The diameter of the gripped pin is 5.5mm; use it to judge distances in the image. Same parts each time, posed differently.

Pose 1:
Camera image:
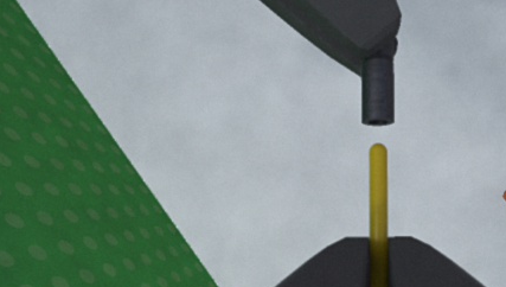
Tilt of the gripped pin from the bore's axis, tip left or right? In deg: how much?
0°
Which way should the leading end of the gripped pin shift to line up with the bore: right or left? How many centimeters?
0.00 cm
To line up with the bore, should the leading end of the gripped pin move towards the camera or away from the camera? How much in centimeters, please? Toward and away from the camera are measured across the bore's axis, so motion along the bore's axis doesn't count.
0.00 cm
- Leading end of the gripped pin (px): (378, 143)
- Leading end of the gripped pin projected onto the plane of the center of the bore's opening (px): (378, 122)

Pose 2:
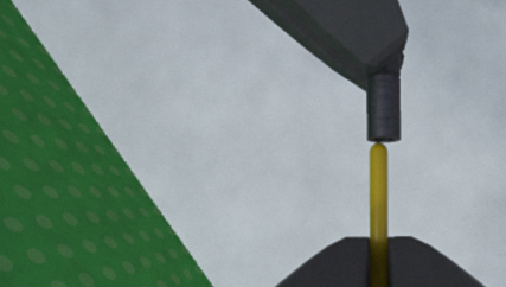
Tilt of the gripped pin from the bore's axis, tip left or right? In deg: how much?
0°
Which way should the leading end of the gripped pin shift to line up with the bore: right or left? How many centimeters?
Right, 0.15 cm
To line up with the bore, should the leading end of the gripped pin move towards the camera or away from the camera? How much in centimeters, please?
Towards, 0.41 cm
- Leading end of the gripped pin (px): (378, 143)
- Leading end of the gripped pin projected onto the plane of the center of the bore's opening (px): (378, 142)

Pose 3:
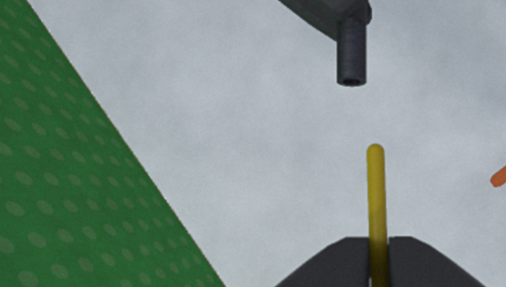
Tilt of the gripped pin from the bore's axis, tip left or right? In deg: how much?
Left, 2°
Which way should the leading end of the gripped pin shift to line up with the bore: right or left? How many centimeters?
Left, 0.71 cm
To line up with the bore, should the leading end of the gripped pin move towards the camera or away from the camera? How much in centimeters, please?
Away, 0.89 cm
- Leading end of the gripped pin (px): (375, 143)
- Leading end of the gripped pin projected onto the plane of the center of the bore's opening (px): (375, 71)

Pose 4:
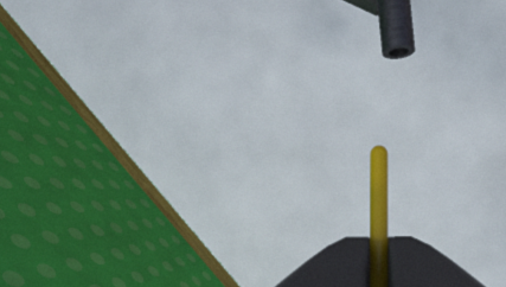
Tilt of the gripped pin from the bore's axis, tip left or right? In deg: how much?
Right, 5°
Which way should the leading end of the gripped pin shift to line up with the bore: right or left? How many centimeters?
Right, 0.84 cm
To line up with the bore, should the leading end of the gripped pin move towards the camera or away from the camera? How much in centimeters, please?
Towards, 0.58 cm
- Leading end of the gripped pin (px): (379, 145)
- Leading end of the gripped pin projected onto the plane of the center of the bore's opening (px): (370, 63)

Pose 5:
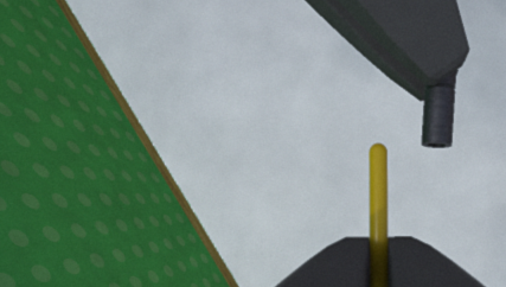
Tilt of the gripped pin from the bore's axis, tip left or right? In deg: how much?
Left, 4°
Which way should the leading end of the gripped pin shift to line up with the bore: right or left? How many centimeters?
Right, 1.74 cm
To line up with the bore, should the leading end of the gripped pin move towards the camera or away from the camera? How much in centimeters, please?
Away, 1.06 cm
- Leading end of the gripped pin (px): (378, 143)
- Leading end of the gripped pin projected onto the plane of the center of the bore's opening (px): (378, 135)

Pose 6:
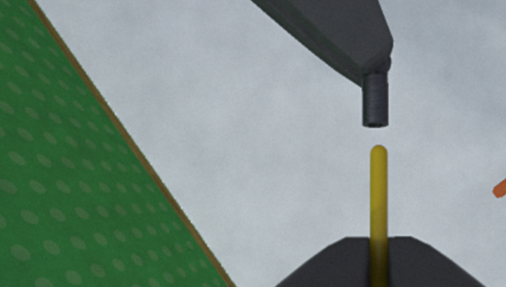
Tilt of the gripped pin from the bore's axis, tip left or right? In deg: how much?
0°
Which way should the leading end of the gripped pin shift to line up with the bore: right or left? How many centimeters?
Left, 0.11 cm
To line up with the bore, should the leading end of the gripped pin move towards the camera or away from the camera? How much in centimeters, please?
Away, 2.50 cm
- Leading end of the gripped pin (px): (378, 145)
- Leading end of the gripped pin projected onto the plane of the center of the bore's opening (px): (378, 105)

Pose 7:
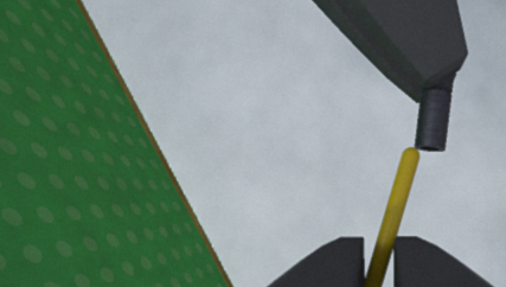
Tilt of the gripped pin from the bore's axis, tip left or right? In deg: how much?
Right, 10°
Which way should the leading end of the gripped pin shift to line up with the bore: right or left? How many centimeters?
Right, 0.48 cm
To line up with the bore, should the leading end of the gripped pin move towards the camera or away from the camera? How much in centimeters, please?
Away, 0.75 cm
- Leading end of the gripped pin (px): (413, 147)
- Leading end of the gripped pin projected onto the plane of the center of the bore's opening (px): (414, 142)

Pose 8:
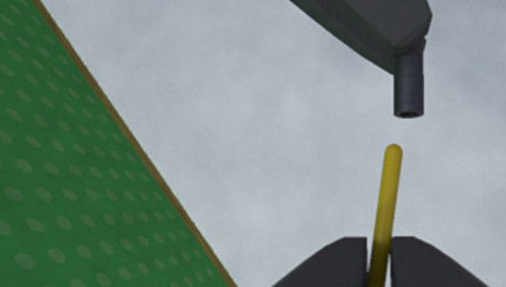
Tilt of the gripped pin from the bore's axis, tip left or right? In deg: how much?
Right, 8°
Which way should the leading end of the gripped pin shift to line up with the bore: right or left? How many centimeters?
Right, 0.42 cm
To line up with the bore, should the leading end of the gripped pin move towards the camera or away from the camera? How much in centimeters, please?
Away, 1.05 cm
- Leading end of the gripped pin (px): (394, 144)
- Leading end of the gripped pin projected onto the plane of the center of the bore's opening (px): (394, 104)
